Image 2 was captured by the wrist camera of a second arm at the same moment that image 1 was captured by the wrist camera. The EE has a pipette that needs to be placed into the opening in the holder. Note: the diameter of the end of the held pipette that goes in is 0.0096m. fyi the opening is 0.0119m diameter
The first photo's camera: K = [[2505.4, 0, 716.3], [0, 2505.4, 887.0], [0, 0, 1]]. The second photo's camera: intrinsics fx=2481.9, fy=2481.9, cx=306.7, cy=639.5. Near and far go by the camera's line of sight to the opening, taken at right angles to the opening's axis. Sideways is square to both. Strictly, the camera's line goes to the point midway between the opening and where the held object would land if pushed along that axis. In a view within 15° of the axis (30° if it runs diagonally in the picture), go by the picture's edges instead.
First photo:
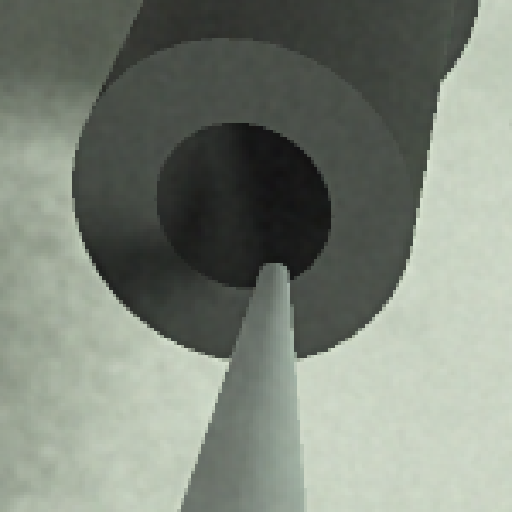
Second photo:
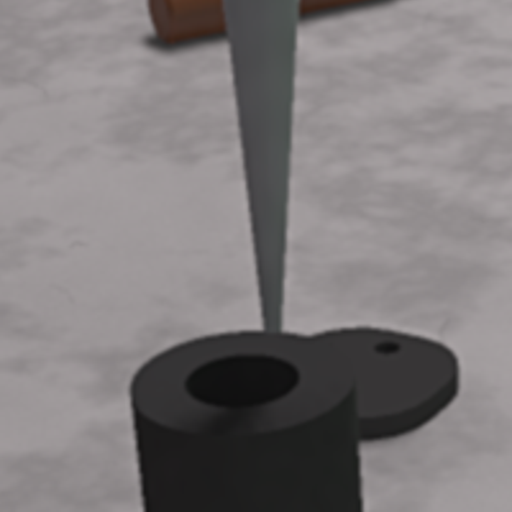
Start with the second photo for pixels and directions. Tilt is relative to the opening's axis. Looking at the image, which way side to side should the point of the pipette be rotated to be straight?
Right
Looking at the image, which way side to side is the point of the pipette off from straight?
Left
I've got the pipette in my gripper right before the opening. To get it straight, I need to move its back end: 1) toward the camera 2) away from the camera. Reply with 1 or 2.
1
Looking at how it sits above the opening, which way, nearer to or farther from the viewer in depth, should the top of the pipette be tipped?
Toward the viewer
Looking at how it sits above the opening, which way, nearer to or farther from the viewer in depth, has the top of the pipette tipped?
Away from the viewer
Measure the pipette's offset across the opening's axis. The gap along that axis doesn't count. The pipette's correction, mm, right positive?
-3.5 mm
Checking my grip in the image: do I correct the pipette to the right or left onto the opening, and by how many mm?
Left, 3.5 mm
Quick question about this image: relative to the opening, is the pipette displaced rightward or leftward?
It's displaced rightward.
